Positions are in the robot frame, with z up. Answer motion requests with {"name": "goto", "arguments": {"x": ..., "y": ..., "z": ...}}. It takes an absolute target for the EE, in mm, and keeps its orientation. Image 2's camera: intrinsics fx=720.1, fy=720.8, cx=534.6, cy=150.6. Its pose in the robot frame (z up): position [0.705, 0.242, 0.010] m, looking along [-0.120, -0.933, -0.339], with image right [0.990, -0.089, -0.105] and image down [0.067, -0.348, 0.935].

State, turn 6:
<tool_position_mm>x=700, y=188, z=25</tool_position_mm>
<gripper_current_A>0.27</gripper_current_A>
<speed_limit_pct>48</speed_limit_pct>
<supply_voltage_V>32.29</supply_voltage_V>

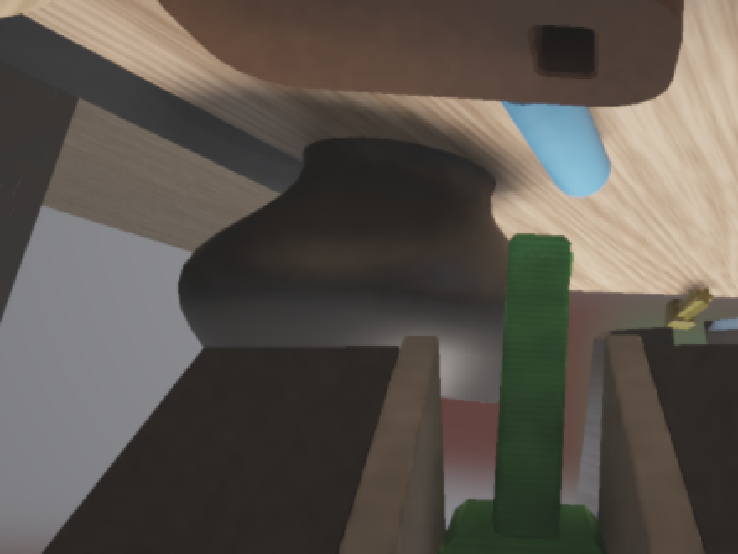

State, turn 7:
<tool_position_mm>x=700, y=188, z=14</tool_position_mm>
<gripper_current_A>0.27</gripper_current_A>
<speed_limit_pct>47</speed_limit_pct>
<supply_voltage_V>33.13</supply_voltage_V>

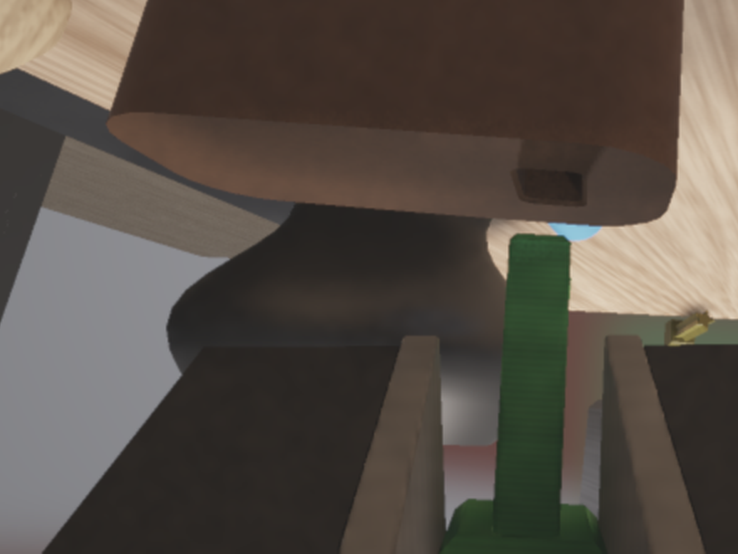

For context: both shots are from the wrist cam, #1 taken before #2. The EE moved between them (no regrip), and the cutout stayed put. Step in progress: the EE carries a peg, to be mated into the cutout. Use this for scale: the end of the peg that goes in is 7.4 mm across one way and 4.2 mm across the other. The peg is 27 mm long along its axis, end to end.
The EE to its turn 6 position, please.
{"name": "goto", "arguments": {"x": 700, "y": 188, "z": 25}}

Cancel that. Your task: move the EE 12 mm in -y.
{"name": "goto", "arguments": {"x": 700, "y": 176, "z": 14}}
